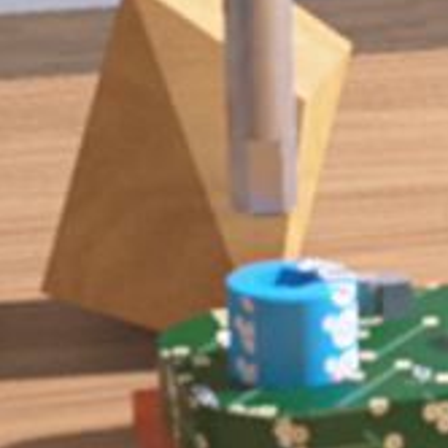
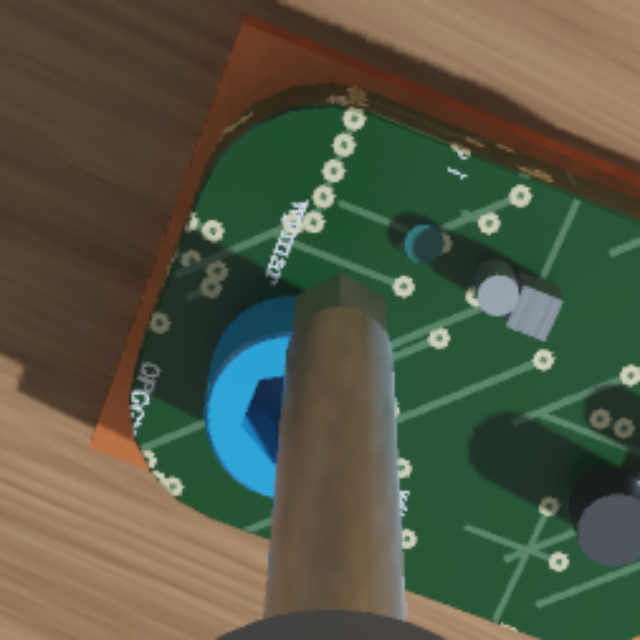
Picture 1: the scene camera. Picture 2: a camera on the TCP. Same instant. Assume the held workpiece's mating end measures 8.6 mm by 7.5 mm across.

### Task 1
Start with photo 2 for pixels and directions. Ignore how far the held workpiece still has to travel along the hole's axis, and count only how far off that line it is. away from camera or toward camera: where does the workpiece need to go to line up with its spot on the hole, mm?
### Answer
away from camera, 10.9 mm
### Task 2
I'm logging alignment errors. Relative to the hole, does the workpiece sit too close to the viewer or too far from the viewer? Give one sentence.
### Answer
It sits too close to the viewer.
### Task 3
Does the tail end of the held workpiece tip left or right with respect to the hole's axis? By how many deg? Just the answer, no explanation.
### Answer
left, 0.4 deg
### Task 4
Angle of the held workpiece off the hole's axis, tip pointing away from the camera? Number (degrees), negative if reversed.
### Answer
-1.3
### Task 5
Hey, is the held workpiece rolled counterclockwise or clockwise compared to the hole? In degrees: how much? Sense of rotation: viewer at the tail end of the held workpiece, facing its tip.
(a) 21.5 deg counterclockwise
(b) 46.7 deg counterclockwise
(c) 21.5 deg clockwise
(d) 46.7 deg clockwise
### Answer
a
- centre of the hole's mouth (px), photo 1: (289, 277)
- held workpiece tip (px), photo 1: (264, 208)
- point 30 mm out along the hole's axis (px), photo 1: (279, 37)
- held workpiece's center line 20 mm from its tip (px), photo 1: (258, 53)
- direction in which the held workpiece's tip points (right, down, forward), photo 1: [0.00, 0.94, 0.33]
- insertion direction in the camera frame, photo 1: [0.01, 0.95, 0.31]
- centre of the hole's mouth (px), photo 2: (291, 418)
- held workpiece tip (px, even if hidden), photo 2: (340, 319)
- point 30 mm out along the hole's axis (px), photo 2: (284, 549)
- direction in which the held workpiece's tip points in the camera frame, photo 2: [0.02, -0.49, 0.87]
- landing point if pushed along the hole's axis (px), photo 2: (340, 300)
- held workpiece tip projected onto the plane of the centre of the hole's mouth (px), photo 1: (266, 252)
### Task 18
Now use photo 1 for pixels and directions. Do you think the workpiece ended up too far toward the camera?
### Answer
No
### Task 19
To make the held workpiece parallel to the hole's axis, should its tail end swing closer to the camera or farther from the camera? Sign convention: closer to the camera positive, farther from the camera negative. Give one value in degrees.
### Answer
-1.3
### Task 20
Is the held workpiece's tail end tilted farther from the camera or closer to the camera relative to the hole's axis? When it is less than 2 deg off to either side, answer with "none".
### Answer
none
